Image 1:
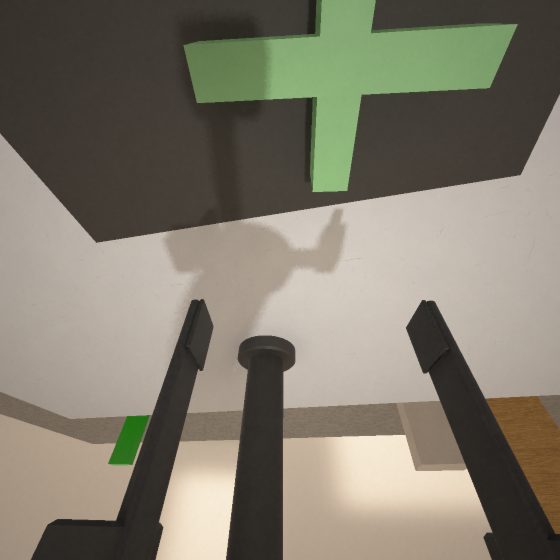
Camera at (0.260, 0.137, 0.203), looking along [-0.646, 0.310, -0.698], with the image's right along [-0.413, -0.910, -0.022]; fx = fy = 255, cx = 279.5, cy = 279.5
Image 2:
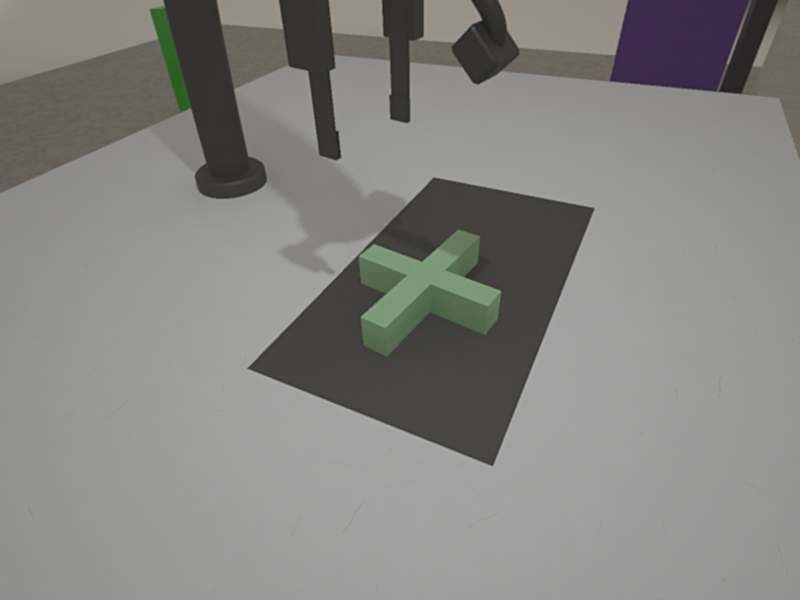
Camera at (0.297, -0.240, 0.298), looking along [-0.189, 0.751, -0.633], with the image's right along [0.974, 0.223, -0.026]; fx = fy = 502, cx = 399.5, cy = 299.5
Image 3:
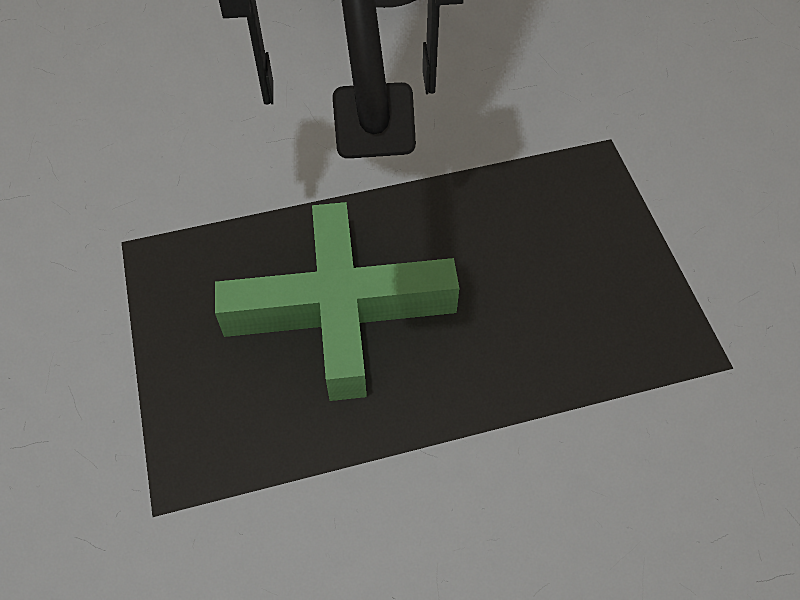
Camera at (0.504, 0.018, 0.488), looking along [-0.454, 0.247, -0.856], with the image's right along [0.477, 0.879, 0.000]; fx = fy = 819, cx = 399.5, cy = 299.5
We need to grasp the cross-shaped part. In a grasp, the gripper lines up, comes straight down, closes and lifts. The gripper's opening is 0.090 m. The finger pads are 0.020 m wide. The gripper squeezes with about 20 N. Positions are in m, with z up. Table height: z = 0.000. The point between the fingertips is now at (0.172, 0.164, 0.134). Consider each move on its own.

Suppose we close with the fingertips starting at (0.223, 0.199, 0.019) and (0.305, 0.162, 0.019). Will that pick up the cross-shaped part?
Yes

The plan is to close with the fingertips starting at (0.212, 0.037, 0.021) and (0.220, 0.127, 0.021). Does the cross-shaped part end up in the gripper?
No.

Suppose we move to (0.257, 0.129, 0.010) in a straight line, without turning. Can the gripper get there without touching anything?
No
